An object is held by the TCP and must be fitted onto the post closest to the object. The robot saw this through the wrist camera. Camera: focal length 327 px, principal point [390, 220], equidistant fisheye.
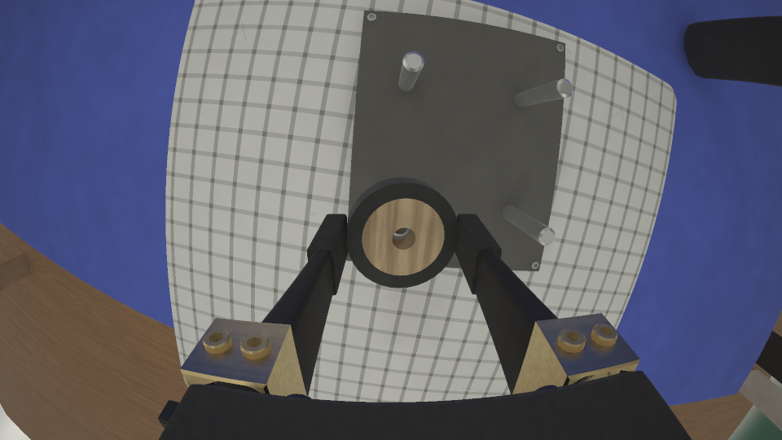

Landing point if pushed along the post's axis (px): [399, 227]
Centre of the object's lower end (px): [400, 229]
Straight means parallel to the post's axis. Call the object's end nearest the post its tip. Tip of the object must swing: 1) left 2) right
2
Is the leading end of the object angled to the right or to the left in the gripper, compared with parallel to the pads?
Left
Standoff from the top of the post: 3.5 mm
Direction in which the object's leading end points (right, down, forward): [-0.12, -0.33, 0.94]
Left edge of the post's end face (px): [392, 228]
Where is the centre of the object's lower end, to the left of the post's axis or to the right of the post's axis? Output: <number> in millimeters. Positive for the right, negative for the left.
-0.1
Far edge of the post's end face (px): [400, 234]
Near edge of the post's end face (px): [398, 219]
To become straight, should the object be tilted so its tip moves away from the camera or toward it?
It should be tilted so its tip moves away from the camera.
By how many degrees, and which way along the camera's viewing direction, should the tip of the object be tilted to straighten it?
7° away from the camera
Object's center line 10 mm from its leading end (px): [403, 237]
